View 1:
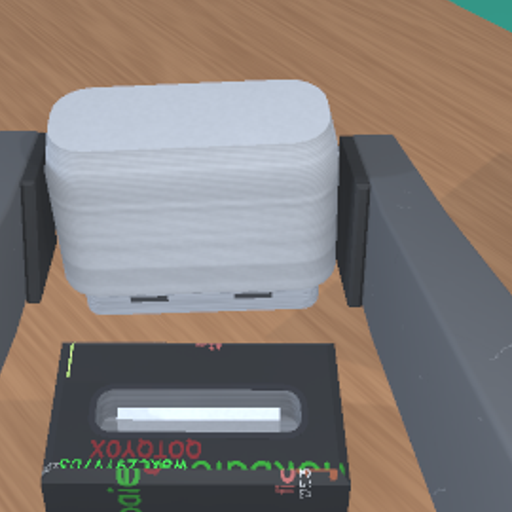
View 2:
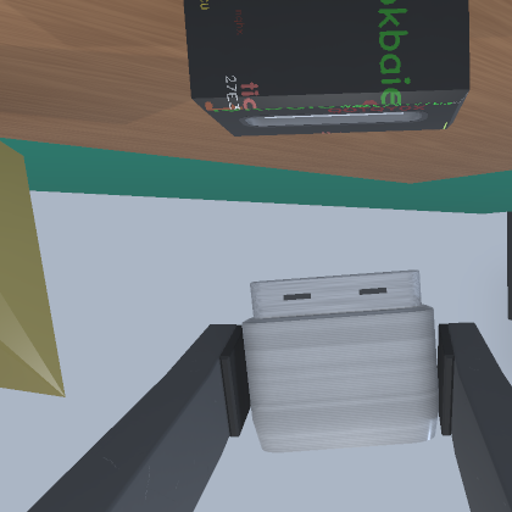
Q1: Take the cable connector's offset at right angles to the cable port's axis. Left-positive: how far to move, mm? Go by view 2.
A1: -1 mm
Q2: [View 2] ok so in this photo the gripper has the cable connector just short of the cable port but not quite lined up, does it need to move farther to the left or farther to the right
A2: farther to the right
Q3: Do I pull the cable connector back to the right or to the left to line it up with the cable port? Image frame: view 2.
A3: right
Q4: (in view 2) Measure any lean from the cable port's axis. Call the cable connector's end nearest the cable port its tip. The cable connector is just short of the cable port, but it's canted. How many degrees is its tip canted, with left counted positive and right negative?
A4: +2.1°
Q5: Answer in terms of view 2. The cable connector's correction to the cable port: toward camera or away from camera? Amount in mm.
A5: Away from camera, 1 mm.
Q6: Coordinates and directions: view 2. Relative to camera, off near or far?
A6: Near
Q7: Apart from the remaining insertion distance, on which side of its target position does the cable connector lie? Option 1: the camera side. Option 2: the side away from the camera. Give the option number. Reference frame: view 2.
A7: 1
